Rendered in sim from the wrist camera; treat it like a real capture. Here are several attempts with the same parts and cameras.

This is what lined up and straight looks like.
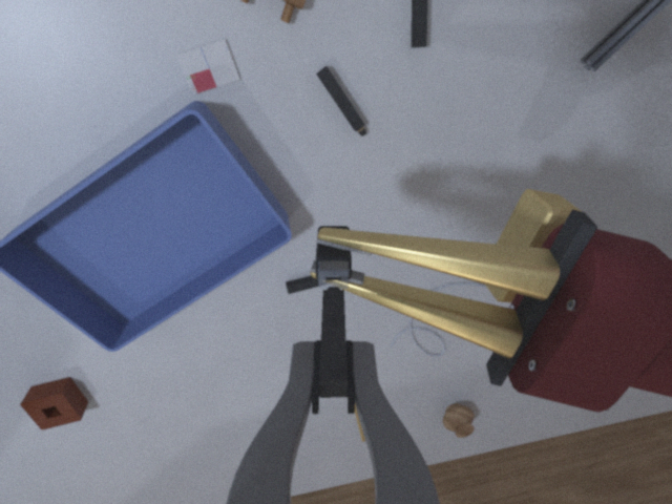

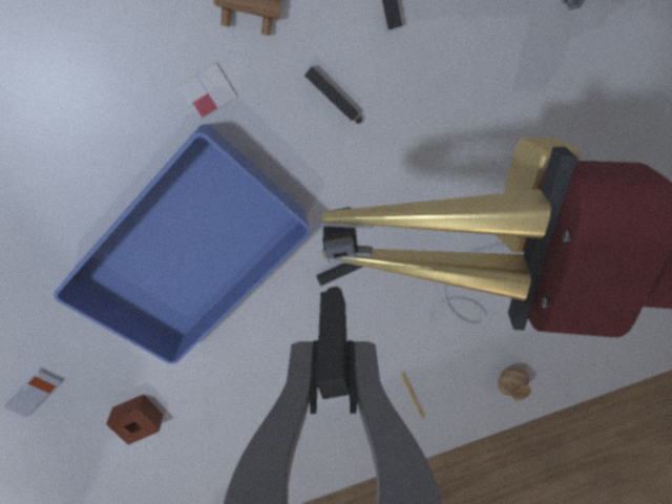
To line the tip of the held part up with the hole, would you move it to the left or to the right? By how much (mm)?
Right, 3.4 mm
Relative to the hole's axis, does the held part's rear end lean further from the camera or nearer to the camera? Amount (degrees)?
0 deg
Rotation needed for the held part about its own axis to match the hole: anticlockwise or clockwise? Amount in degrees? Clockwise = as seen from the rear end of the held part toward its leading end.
Clockwise, 2 deg
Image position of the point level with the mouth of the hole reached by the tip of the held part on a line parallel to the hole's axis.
(333, 256)
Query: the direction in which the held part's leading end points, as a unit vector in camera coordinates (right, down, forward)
[-0.01, -0.51, 0.86]
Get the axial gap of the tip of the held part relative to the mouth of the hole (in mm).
25.5 mm

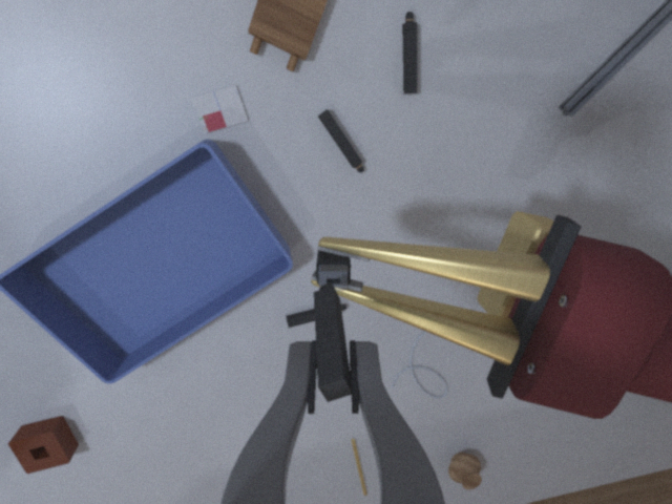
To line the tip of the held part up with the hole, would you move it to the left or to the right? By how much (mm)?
Right, 3.1 mm
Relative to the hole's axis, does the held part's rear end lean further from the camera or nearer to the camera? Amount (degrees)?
Further, 12 deg
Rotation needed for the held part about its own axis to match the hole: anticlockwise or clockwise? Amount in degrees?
Clockwise, 22 deg
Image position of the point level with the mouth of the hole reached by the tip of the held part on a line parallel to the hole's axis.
(326, 272)
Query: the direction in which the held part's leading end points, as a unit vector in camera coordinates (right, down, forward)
[-0.08, -0.55, 0.83]
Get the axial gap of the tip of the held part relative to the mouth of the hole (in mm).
12.3 mm

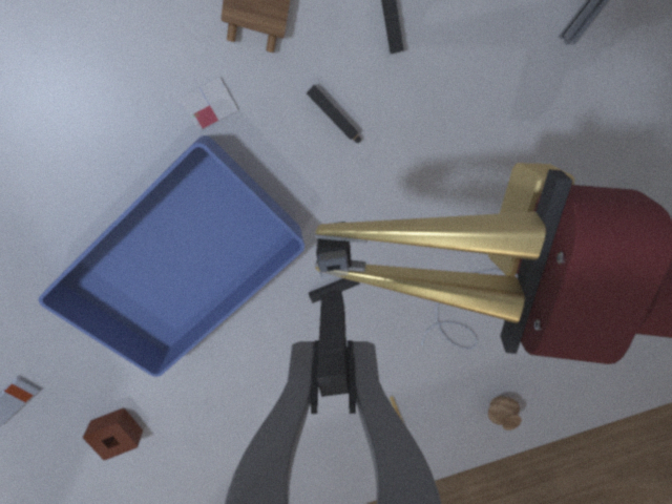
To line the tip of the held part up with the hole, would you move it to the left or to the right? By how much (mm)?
0.0 mm
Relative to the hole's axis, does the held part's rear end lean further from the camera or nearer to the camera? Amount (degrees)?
0 deg
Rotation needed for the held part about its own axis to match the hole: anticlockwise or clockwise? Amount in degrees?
0 deg
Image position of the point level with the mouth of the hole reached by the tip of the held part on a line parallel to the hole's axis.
(333, 267)
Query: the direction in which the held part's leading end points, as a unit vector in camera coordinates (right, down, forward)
[-0.01, -0.46, 0.89]
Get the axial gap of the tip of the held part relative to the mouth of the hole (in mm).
20.6 mm

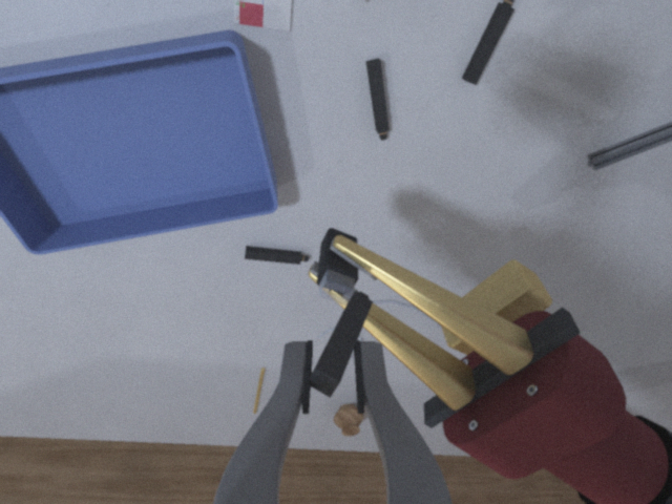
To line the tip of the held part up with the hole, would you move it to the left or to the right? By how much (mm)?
Left, 10.9 mm
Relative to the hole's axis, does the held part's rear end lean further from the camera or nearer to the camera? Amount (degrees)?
Nearer, 8 deg
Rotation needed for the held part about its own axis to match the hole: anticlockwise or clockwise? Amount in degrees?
Clockwise, 1 deg
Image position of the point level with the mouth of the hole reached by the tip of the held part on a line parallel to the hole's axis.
(363, 293)
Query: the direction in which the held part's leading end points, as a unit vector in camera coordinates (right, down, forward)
[0.28, -0.43, 0.86]
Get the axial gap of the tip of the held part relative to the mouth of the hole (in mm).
0.7 mm

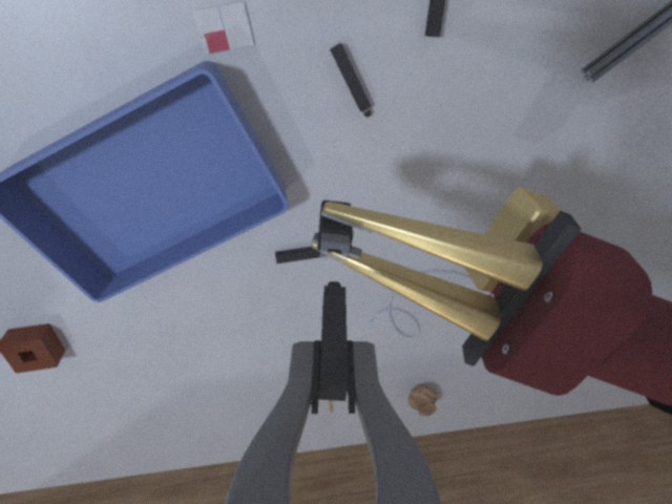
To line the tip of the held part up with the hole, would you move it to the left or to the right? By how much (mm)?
Right, 0.2 mm
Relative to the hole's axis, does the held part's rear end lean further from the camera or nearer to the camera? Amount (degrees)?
Further, 2 deg
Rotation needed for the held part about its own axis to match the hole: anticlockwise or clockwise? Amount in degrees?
Clockwise, 2 deg
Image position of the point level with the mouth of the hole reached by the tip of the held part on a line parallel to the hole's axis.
(334, 254)
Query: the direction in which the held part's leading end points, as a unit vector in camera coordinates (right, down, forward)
[0.00, -0.58, 0.82]
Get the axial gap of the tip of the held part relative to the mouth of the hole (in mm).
21.0 mm

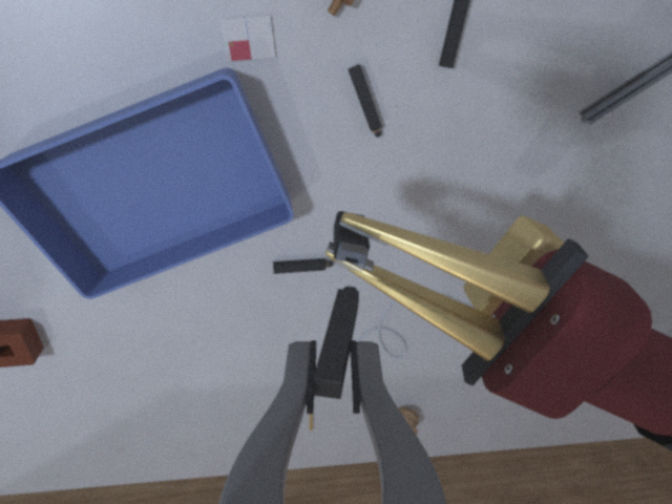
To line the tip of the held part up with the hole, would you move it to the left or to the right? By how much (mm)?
Right, 1.4 mm
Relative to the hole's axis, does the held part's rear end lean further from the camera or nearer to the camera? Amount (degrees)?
0 deg
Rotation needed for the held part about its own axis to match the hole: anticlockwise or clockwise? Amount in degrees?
Clockwise, 12 deg
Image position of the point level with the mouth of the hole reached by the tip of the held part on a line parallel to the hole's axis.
(349, 260)
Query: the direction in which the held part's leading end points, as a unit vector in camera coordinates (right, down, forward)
[0.16, -0.52, 0.84]
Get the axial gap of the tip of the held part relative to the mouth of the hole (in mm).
21.2 mm

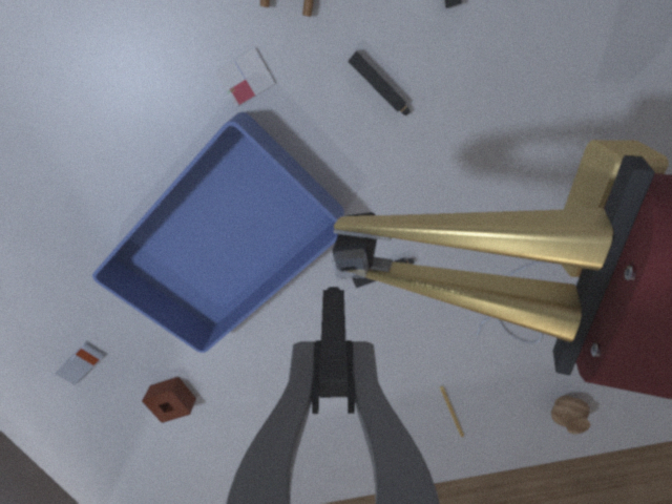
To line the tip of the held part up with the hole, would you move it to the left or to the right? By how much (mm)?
Right, 4.0 mm
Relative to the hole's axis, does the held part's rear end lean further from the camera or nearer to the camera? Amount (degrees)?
Nearer, 4 deg
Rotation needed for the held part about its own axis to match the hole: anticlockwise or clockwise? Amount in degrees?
Anticlockwise, 13 deg
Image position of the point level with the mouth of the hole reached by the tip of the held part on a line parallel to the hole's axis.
(335, 282)
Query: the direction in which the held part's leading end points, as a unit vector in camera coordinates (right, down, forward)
[-0.01, -0.51, 0.86]
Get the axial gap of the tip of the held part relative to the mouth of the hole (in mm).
3.5 mm
